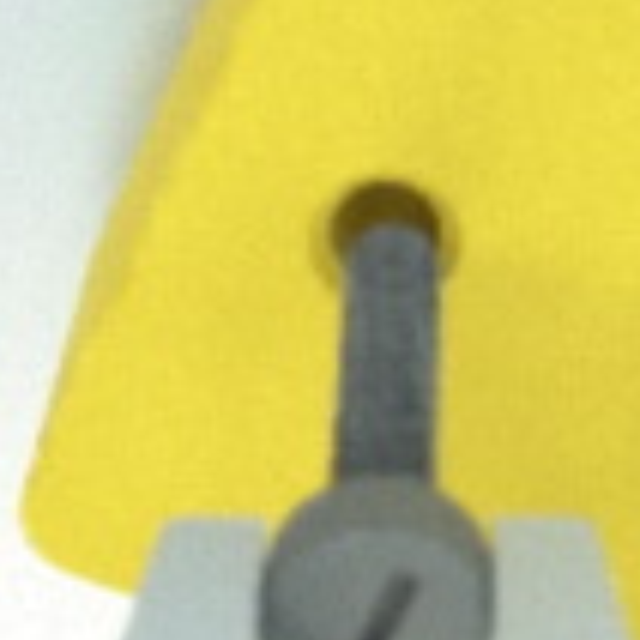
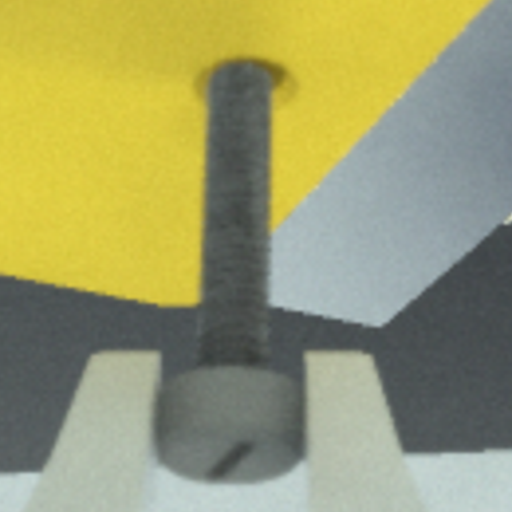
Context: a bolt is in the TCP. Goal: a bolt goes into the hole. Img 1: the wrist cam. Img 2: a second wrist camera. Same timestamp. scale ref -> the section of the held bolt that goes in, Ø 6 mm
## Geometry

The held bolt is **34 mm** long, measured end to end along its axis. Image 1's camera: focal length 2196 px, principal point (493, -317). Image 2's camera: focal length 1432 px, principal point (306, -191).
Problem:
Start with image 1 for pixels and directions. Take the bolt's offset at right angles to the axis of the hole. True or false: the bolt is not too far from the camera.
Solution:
False
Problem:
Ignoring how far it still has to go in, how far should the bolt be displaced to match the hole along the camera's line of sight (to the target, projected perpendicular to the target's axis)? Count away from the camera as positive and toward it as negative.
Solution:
-1.5 mm
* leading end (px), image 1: (392, 265)
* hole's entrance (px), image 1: (384, 242)
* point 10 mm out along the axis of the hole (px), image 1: (379, 332)
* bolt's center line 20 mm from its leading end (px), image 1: (384, 463)
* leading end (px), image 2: (240, 79)
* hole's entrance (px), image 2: (246, 87)
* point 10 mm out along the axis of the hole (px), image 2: (243, 185)
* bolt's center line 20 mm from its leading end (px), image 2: (234, 287)
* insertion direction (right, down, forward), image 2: [-0.01, -0.72, 0.70]
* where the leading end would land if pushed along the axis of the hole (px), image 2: (240, 78)
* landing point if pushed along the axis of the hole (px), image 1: (392, 264)
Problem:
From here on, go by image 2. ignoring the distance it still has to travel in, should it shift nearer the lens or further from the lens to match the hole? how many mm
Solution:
further from the lens, 1.5 mm
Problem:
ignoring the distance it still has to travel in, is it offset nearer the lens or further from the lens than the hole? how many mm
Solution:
nearer the lens, 1.5 mm
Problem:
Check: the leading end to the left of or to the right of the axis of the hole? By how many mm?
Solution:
0.6 mm left
